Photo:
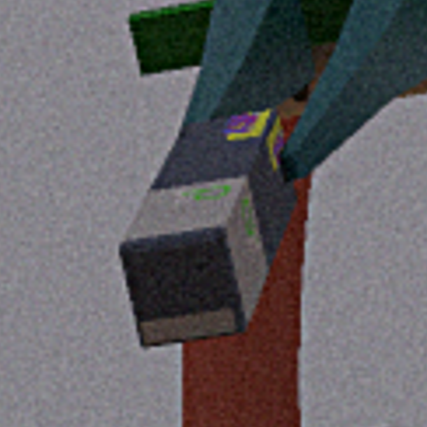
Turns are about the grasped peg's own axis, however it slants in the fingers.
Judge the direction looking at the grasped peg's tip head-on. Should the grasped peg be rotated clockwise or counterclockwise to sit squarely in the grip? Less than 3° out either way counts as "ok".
ok
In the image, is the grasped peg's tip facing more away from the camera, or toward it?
Toward
